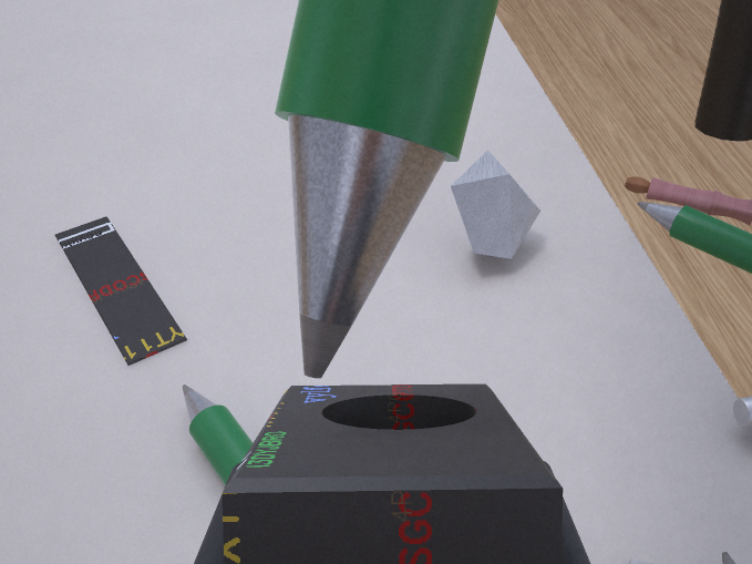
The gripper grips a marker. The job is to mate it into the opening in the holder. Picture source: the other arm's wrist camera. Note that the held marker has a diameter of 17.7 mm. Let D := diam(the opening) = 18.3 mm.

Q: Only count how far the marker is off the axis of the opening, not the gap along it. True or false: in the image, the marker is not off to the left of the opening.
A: False

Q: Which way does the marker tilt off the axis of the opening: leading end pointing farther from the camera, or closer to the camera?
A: farther

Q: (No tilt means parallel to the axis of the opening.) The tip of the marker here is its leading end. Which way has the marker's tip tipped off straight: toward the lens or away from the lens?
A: Away from the lens, by 2.0°.

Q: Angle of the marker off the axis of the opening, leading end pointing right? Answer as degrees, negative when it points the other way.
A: -13.9

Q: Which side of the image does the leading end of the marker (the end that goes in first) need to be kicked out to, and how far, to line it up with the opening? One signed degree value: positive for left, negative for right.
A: -13.9°

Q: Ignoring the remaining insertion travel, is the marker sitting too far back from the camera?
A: No.

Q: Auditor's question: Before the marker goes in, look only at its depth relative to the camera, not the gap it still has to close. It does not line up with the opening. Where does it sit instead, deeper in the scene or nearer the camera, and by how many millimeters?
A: Nearer the camera, 14.3 mm

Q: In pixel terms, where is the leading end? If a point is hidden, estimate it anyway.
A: (312, 375)

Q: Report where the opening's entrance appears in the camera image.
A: (399, 410)

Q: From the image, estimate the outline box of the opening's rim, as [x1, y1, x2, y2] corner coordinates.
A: [321, 394, 476, 429]

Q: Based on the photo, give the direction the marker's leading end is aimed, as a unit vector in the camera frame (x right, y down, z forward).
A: [-0.24, 0.96, 0.13]

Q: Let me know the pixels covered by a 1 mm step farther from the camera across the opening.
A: 1.9

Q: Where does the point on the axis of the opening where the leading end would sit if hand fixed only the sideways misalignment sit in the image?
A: (398, 352)

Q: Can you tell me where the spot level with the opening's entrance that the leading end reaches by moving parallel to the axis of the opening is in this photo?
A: (314, 444)
